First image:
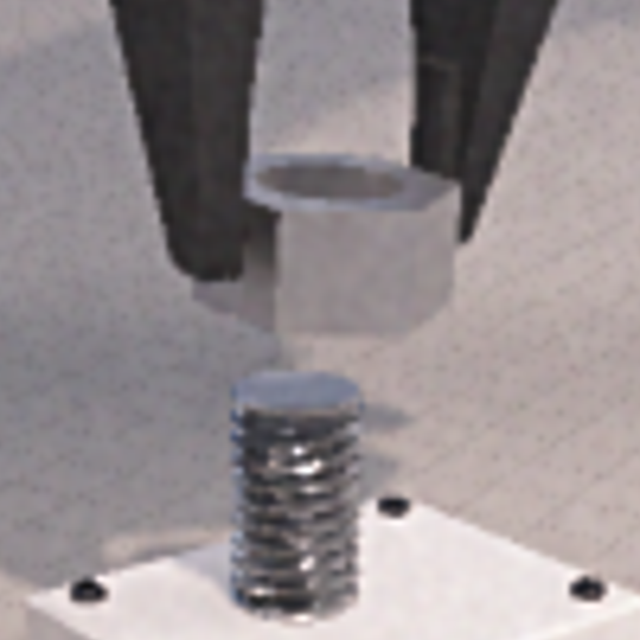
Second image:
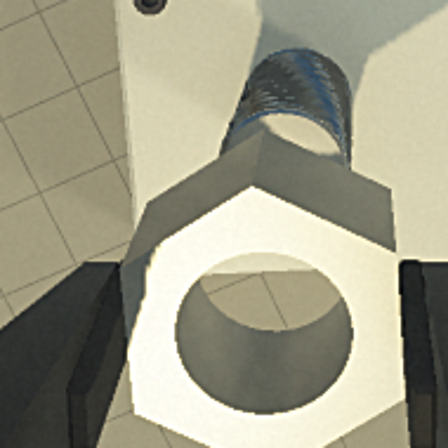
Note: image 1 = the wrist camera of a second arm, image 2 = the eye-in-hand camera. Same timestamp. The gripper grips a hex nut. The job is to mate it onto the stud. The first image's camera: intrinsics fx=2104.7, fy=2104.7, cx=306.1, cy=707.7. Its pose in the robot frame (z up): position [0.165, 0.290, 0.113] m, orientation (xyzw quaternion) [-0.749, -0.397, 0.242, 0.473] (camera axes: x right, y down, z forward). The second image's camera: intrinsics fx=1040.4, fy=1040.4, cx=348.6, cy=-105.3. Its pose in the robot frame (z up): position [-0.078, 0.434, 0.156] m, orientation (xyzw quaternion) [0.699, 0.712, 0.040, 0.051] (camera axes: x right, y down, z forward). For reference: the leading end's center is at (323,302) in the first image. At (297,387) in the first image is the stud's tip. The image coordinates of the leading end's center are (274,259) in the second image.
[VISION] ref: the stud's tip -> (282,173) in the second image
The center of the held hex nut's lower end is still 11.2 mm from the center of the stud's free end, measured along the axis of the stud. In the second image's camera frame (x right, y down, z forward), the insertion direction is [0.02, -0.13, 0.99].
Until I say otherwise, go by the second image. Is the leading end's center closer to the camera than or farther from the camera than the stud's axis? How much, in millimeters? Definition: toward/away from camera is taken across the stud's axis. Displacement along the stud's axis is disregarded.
4.8 mm farther

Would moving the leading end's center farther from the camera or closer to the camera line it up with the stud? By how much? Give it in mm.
4.8 mm closer

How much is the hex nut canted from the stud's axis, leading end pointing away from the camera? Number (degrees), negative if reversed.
-2

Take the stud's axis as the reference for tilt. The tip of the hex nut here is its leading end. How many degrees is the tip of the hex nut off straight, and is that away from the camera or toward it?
2°, toward the camera
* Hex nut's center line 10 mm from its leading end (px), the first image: (328,214)
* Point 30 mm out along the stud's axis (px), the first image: (300,125)
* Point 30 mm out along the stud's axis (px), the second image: (255,308)
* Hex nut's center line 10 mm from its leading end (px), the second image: (266,312)
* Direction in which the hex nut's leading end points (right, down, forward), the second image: [0.00, -0.17, 0.98]
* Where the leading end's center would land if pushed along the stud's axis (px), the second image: (282,213)
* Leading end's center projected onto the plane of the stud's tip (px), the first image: (321,398)

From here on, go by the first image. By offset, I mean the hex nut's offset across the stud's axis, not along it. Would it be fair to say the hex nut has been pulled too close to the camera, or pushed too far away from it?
pulled

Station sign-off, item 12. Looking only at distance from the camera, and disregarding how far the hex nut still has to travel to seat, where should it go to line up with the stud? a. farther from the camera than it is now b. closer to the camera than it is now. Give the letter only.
a
